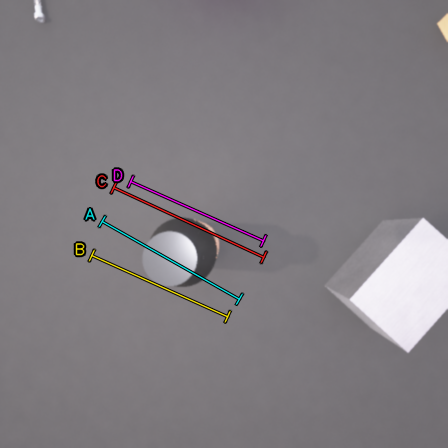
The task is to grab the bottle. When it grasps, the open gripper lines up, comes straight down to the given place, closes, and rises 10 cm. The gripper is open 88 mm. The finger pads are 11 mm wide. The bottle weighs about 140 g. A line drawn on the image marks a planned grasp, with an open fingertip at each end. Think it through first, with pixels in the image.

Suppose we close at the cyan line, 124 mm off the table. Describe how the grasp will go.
Open fingertips: (102, 221) and (239, 299)
Way in: clear.
The fingers overlap it by 12 mm from their tips.
Width at the pads: 27 mm
Once gripped, the pads press on it head-on.
Weight: about 140 g
Center of mass: (189, 248), 3 mm horizontally from the middle of where it's gripped
The pads can hold that.
Answer: It's held firmly, and lifts cleanly.
